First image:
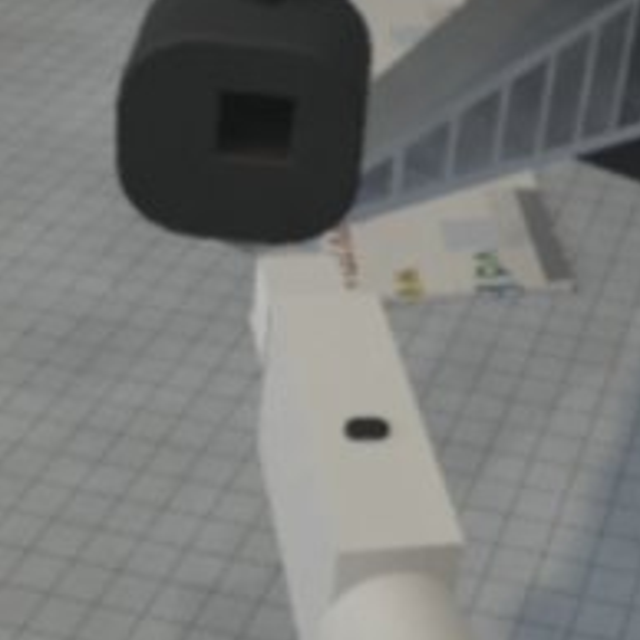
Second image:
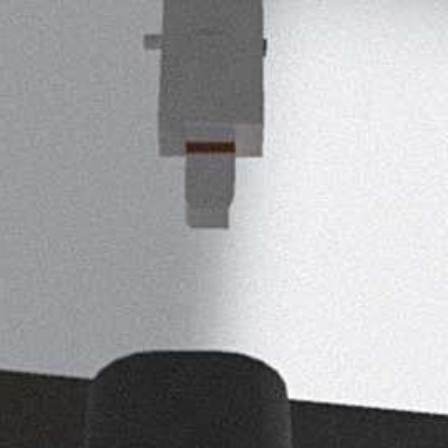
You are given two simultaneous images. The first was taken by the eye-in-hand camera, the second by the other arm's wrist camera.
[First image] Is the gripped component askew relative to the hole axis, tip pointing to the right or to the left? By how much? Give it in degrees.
Left, 14°
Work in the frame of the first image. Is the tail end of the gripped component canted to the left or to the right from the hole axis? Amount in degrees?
Right, 14°
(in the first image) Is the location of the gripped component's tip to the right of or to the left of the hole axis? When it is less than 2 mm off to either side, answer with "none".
Right
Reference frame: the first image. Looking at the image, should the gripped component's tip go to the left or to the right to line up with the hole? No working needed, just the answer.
Left
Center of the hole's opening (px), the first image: (255, 128)
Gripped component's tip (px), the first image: (291, 279)
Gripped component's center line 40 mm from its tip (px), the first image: (386, 624)
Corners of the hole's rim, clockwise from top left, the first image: (219, 91), (295, 99), (290, 163), (216, 155)
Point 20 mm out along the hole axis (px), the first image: (230, 238)
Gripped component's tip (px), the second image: (209, 219)
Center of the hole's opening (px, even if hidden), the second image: (207, 404)
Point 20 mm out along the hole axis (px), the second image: (206, 282)
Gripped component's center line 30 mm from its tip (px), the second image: (212, 43)
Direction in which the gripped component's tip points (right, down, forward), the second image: [-0.01, 0.84, -0.54]
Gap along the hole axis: 26.0 mm
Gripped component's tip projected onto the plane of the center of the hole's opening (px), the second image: (211, 373)
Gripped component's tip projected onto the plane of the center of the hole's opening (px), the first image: (314, 131)
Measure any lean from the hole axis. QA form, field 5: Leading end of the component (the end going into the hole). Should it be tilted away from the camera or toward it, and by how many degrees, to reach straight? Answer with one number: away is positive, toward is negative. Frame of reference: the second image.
-14°
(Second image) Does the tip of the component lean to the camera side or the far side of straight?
It leans to the far side, by 14°.
